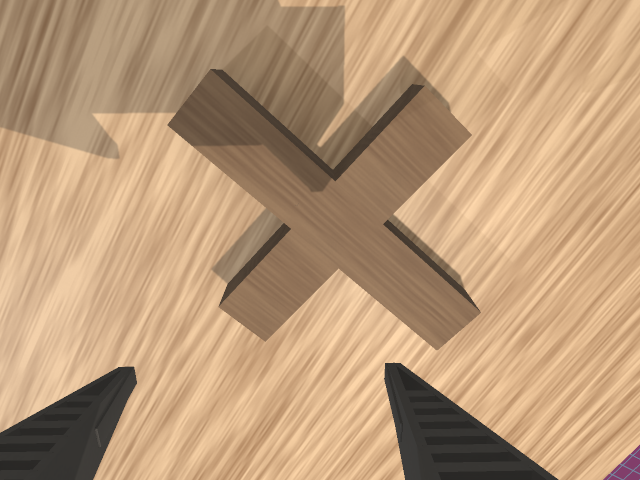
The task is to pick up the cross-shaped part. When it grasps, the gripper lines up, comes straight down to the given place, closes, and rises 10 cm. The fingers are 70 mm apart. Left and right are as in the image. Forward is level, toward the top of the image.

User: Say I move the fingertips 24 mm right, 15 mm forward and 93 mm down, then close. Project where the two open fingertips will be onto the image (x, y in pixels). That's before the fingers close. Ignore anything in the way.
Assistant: [255, 220] and [406, 219]

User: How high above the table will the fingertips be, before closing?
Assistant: 12 mm

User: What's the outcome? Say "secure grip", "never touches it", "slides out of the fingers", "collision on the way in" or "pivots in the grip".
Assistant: secure grip

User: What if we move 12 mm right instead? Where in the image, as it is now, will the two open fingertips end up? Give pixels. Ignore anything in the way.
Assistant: [178, 374] and [426, 370]

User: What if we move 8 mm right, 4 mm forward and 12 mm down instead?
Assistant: [175, 337] and [405, 334]

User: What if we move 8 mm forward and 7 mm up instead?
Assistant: [121, 368] and [390, 364]
